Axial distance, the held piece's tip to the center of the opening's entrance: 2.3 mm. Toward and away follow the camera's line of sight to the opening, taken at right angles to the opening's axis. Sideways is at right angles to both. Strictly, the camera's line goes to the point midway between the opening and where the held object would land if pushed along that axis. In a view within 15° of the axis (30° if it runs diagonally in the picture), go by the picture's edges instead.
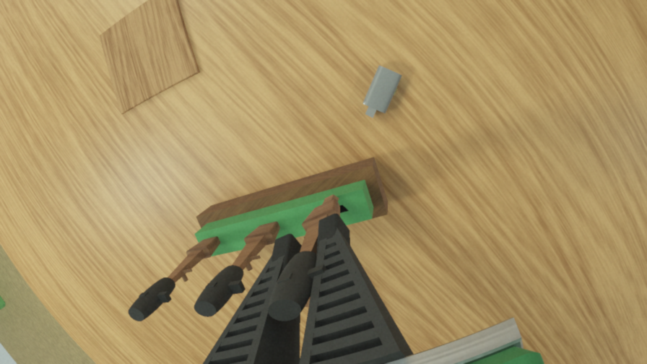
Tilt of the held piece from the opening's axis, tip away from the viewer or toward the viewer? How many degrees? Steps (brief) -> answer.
Tip at (331, 197)
50 mm back along its center line: (313, 239)
If it were straight, that would be at (311, 238)
The difference has a component of 0.4 px away from the viewer
At about 2.14 px/mm, that's 0.4 / 2.14 = 0.2 mm
Its tail end leans asin(0.2 / 50) = 0° that way
Final answer: 0 degrees
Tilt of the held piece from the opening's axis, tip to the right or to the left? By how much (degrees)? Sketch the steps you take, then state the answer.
Tip at (331, 197)
50 mm back along its center line: (313, 239)
If it were straight, that would be at (311, 238)
The difference has a component of 3.0 px to the right
At about 2.46 px/mm, that's 3.0 / 2.46 = 1.2 mm
Its tail end leans asin(1.2 / 50) = 1° that way, so its tip points to the left
Final answer: 1 degree left
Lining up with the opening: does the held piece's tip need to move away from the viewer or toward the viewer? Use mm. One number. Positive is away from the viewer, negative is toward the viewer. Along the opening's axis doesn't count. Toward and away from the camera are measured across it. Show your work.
Tip at (331, 197), opening at (338, 209)
Gap along the axis ≈ 2.3 mm
Pushed straight in, it lands at (331, 196)
Its miss has a component of 9.3 px toward the viewer
Scale that way ≈ 1.69 px/mm
Offset = 9.3 / 1.69 = 5.5 mm
Final answer: 5.5
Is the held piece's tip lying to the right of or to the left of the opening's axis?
left
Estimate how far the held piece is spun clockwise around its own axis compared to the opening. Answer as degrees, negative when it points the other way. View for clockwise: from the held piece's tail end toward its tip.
-10
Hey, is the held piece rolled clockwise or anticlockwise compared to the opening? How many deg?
10 degrees anticlockwise
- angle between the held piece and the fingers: 16 degrees
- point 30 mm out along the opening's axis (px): (329, 232)
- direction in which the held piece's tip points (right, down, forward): [0.16, -0.30, 0.94]
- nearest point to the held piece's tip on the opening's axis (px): (338, 211)
